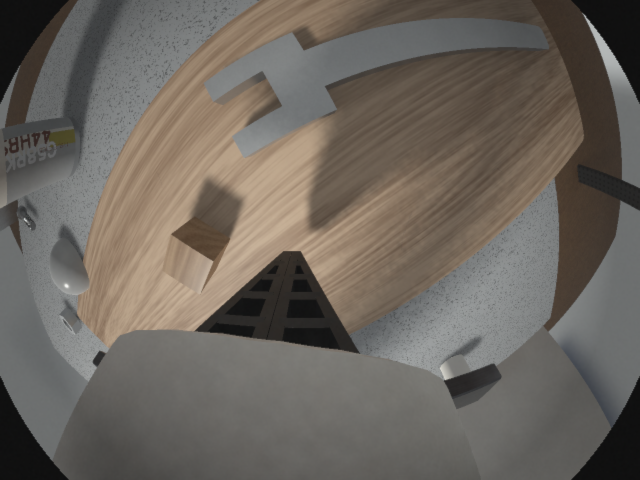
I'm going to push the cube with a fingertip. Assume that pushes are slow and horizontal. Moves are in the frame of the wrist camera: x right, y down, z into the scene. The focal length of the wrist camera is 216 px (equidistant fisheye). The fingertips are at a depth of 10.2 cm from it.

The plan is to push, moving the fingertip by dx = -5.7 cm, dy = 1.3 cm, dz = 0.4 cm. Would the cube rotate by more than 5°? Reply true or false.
true

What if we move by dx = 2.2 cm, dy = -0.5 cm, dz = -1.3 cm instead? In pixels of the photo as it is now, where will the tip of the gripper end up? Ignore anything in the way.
(341, 258)

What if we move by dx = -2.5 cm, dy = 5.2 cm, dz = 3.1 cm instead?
(263, 335)

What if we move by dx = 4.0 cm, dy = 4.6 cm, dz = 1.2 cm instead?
(367, 341)

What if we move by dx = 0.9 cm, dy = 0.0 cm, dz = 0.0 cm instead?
(312, 267)

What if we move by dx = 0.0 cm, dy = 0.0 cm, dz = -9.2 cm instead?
(157, 406)
